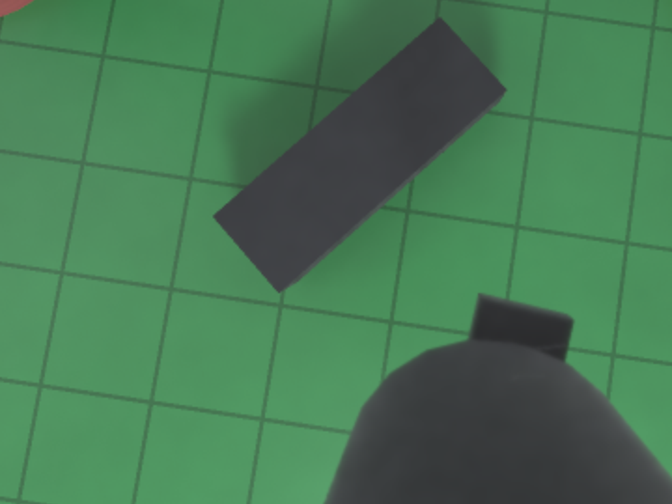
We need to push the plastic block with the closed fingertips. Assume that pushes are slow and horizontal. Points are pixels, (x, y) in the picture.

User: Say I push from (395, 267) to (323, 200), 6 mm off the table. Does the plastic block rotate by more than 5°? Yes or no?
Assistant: Yes
